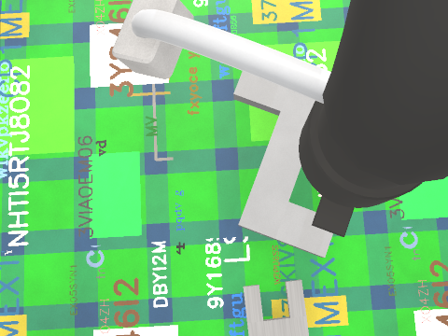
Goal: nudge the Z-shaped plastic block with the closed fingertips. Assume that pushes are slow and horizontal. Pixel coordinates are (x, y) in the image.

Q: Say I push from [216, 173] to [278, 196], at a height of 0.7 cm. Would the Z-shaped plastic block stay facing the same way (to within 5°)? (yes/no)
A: no
